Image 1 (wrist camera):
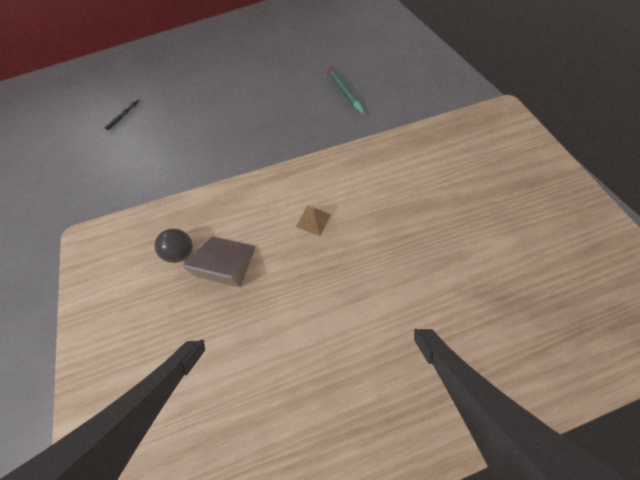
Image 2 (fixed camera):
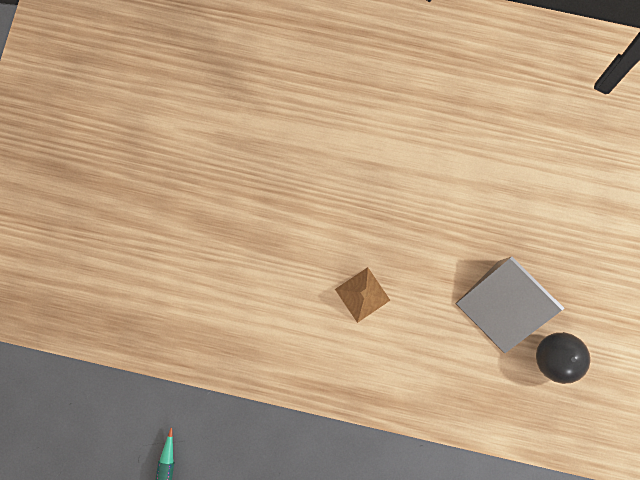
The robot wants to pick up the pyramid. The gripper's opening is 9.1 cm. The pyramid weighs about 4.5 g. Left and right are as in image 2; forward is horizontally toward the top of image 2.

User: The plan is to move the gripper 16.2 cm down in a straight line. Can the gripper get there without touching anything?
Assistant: No.
